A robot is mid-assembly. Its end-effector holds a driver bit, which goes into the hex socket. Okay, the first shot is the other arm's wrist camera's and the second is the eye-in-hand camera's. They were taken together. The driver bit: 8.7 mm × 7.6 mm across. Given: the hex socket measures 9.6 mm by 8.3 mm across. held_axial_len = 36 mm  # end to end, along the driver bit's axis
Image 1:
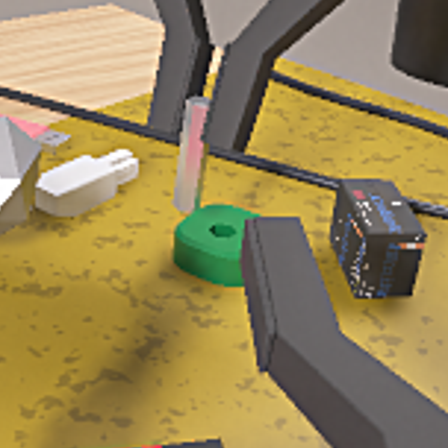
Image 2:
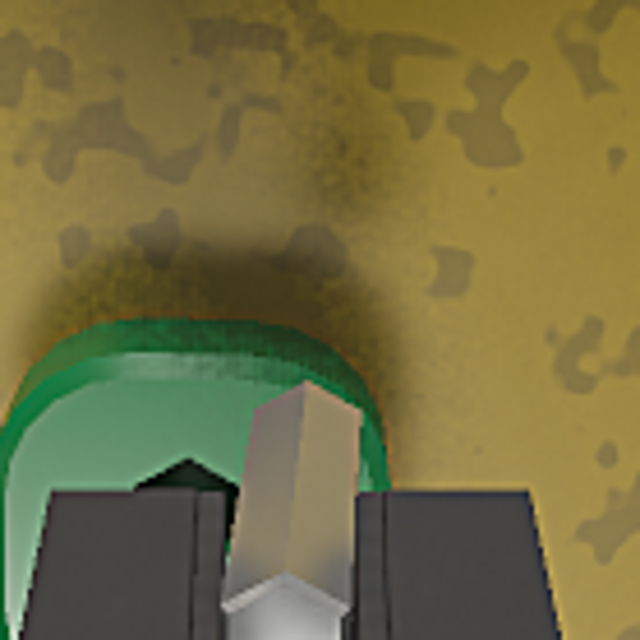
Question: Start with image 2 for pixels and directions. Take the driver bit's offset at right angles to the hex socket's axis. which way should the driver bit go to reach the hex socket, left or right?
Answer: left
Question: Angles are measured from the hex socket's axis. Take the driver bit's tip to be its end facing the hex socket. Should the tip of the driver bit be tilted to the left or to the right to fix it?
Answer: The tip should be tilted to the left.
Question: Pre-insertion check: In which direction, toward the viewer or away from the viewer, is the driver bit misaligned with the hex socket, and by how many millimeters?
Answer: Toward the viewer, 10 mm
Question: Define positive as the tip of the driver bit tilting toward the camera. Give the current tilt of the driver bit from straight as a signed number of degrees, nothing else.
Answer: 2
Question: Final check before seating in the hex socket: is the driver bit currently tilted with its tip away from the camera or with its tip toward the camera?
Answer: It is tilted with its tip 2° toward the camera.
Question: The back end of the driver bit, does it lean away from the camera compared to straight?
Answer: Yes
